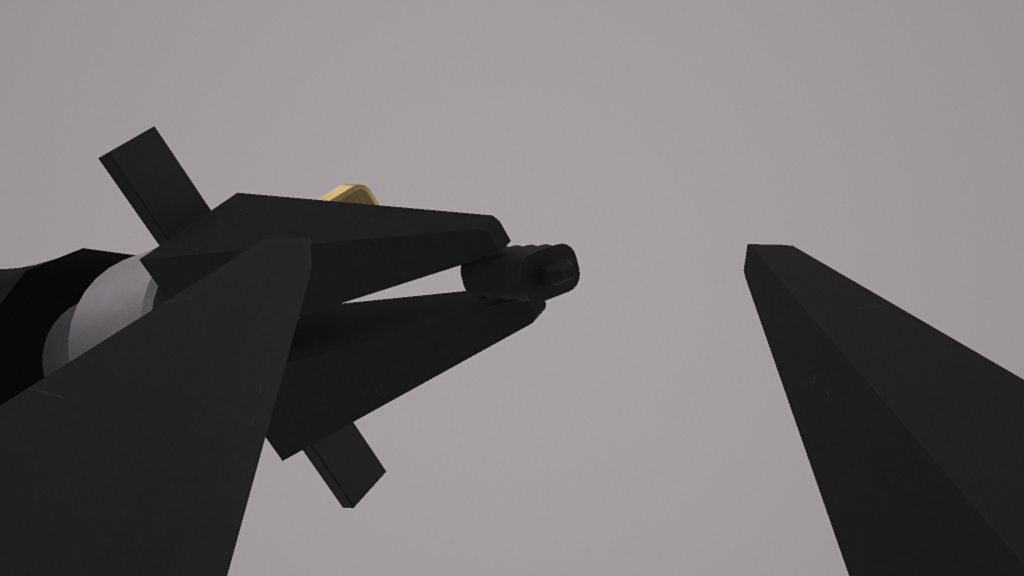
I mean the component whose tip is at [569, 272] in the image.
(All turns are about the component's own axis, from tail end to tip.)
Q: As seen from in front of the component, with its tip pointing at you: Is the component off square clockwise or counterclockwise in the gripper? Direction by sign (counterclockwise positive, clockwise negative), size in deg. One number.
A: -17
